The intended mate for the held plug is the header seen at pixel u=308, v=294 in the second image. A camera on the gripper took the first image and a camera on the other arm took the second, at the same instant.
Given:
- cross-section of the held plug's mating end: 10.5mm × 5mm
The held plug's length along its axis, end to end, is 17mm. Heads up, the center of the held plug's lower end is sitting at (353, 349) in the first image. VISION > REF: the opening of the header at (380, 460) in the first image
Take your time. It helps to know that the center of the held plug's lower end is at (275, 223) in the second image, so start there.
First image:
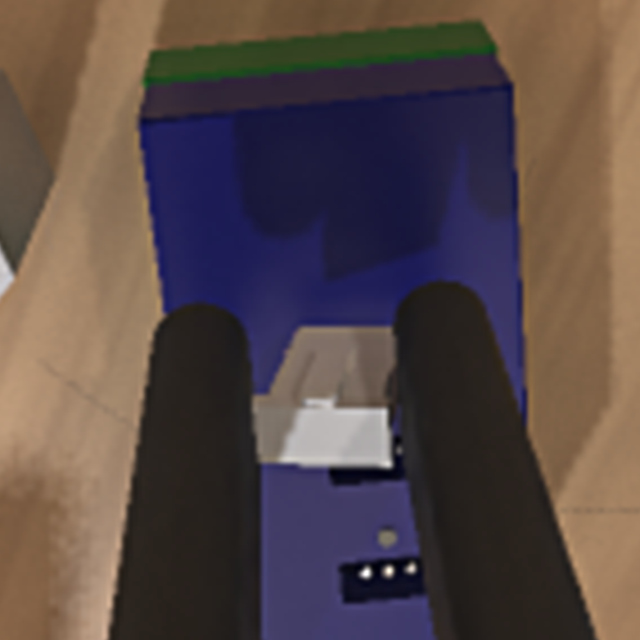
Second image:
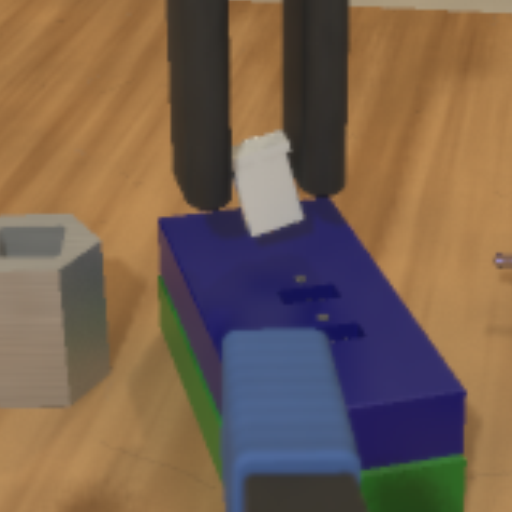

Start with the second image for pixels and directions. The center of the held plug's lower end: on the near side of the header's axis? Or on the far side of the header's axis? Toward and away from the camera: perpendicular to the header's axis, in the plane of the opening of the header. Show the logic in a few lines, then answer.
The second image: tip at (275, 223), header at (308, 294)
The first image: tip at (353, 349), header at (380, 460)
Let g be the gap along the axis, d the offset away from the second image's camera, and s the offset to the right in the second image
s ≈ -6.1 mm
In the second image it looks 13.1 mm out along the axis: 0.88 g + 0.48 d + 0.01 s = 13.1
In the first image it looks -10.7 mm out along the axis: 0.51 g - 0.82 d + 0.27 s = -10.7
Solving: g = 6.7 mm, d = 15.2 mm
=> Far side
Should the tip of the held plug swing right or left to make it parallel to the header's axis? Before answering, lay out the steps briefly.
Tip at (275, 223)
10 mm back along its center line: (262, 177)
If it were straight, that would be at (274, 174)
The difference has a component of 12.2 px left
At about 5.4 px/mm, that's 12.2 / 5.4 = 2.3 mm
Its tail end leans asin(2.3 / 10) = 13° that way, so its tip points right
=> Left
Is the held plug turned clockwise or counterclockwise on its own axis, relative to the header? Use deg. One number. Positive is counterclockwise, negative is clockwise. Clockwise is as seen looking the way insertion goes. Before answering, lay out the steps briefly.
Across its tip, its midline runs from (249, 232) to (301, 214)
Matched to the header, that would run from (249, 233) to (301, 214)
So it's rolled about 0°
=> 0
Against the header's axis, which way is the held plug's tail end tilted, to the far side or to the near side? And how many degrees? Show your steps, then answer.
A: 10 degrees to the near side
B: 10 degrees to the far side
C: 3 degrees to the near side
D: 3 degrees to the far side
Tip at (275, 223)
10 mm back along its center line: (262, 177)
If it were straight, that would be at (274, 174)
The difference has a component of 1.3 px to the near side
At about 2.24 px/mm, that's 1.3 / 2.24 = 0.6 mm
Its tail end leans asin(0.6 / 10) = 3° that way, so its tip points to the far side
=> C
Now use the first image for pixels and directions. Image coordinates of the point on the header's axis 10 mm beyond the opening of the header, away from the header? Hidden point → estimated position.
(388, 512)
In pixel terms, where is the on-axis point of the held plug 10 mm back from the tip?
(334, 398)
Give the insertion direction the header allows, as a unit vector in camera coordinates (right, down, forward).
[-0.06, -0.34, 0.94]
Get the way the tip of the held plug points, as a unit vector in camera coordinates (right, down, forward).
[0.17, -0.35, 0.92]
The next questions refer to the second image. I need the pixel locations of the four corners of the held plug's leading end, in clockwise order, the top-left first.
(245, 227), (297, 209), (305, 220), (252, 238)
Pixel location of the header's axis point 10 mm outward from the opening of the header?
(308, 244)
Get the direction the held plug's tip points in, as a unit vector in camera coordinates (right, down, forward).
[0.24, 0.84, 0.49]
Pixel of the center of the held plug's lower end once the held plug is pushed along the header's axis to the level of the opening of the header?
(275, 255)
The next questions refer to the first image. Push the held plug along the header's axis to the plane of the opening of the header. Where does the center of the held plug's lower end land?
(349, 319)
